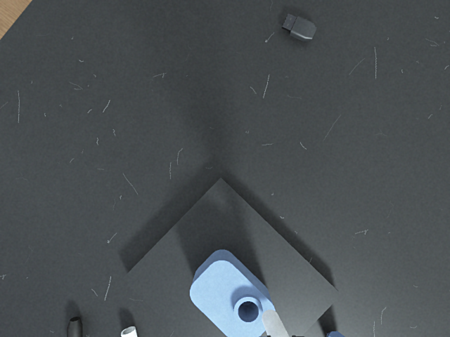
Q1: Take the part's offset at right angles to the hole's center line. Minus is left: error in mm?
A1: 14.9 mm
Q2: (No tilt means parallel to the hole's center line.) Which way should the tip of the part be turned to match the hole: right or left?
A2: Right
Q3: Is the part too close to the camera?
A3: No.
